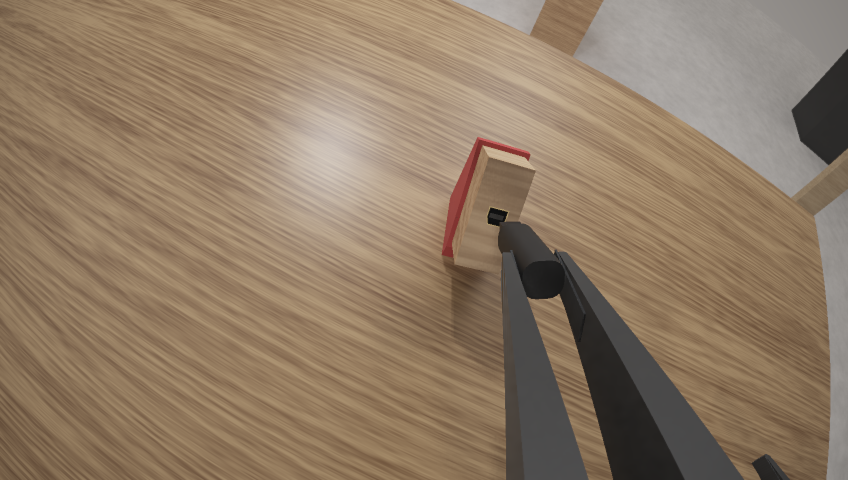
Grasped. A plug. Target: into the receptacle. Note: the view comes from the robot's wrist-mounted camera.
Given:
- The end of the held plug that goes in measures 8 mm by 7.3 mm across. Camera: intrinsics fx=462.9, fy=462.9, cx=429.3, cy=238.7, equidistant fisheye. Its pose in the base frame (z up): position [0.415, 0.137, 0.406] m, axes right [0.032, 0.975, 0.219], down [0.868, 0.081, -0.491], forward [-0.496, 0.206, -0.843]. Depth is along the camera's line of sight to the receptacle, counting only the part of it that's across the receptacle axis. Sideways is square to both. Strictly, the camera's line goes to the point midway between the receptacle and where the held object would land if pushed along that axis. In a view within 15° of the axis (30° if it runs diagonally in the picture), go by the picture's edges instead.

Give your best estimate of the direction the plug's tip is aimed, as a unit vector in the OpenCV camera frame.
[-0.03, -0.29, 0.96]
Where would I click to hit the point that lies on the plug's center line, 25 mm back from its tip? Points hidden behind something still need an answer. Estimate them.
(523, 250)
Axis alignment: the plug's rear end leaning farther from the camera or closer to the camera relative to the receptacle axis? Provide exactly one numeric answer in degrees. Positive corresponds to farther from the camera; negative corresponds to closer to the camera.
-6
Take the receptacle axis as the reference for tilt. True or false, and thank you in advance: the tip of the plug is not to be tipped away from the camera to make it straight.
True
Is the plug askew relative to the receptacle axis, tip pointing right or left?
Left
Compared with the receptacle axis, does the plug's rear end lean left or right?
Right
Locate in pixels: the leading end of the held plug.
(509, 230)
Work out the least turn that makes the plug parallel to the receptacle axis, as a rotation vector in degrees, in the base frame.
[1, 7, 1]
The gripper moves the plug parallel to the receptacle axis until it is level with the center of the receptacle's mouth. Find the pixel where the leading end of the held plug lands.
(499, 208)
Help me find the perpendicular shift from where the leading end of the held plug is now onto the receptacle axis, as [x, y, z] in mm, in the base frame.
[2.4, -0.5, -3.5]
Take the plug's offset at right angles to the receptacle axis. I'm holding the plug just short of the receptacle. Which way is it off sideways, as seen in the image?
Right.
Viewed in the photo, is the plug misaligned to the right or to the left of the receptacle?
Right
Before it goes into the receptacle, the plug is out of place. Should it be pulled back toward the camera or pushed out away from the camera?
Pushed out
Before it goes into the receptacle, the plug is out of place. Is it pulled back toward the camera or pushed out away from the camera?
Pulled back
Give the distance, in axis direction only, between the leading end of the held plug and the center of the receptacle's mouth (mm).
25.1
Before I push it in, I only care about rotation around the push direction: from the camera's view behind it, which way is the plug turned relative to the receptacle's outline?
Counterclockwise
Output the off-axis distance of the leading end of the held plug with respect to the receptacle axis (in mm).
4.3
